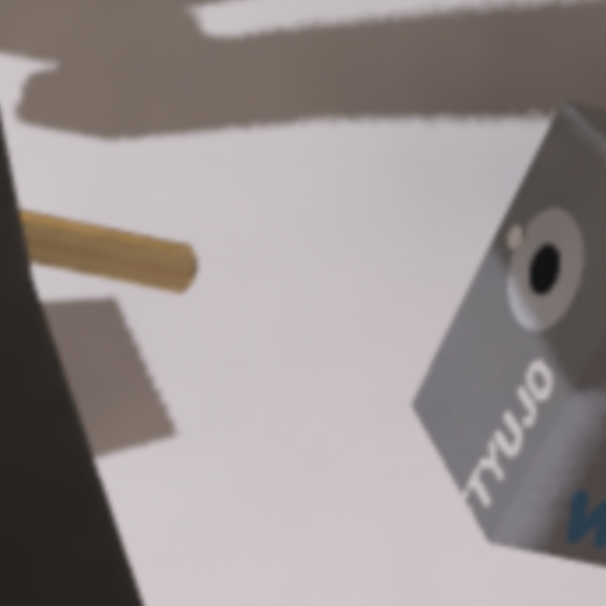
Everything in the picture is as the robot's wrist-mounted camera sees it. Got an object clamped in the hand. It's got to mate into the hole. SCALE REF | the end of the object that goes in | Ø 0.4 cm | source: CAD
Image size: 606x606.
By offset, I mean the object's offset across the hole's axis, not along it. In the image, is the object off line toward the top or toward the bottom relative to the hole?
Toward the bottom

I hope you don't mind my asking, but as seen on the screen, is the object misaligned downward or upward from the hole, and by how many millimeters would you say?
Downward, 6.3 mm

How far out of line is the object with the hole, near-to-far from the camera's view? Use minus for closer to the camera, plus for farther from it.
+3.3 mm

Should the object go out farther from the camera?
No
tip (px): (191, 270)
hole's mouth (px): (545, 269)
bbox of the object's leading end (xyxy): [185, 253, 198, 288]
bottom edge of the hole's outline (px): (539, 295)
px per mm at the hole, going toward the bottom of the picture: 12.8
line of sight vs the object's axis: 73°

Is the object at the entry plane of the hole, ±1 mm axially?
no
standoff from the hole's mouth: 26.7 mm
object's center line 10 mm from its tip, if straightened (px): (69, 242)
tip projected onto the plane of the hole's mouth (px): (504, 342)
